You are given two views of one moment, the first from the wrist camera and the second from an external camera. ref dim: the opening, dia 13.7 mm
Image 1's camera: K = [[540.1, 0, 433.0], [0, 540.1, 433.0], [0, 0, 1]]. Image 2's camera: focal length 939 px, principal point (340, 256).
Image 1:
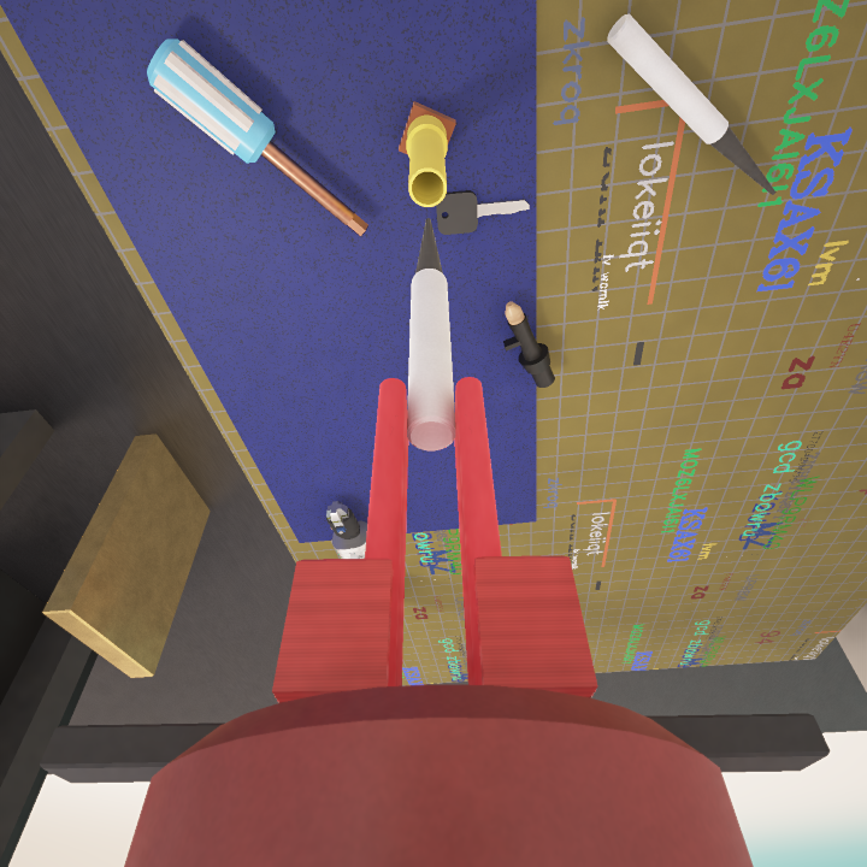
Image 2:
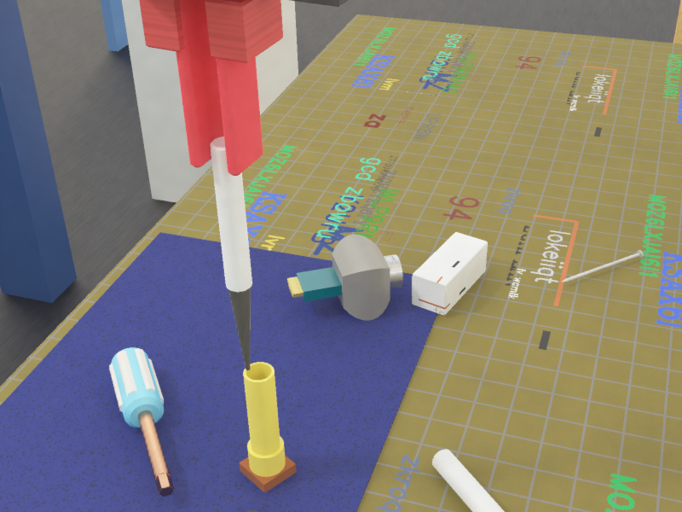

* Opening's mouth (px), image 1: (427, 188)
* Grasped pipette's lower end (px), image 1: (428, 220)
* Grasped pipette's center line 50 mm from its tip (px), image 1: (429, 280)
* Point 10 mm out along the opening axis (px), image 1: (428, 197)
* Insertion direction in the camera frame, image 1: [-0.02, -0.71, 0.71]
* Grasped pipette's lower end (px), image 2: (247, 369)
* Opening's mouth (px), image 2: (258, 371)
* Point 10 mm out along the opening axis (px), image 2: (257, 356)
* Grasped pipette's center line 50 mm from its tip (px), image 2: (239, 289)
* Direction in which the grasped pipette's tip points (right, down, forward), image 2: [0.03, 0.84, 0.55]
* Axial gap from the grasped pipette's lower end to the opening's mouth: 0.9 cm
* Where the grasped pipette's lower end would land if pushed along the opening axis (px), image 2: (249, 382)
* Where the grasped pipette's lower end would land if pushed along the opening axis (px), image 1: (428, 211)
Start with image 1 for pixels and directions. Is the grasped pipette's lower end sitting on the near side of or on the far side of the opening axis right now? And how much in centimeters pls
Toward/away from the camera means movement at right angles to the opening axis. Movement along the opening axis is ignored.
Far side, 1.0 cm
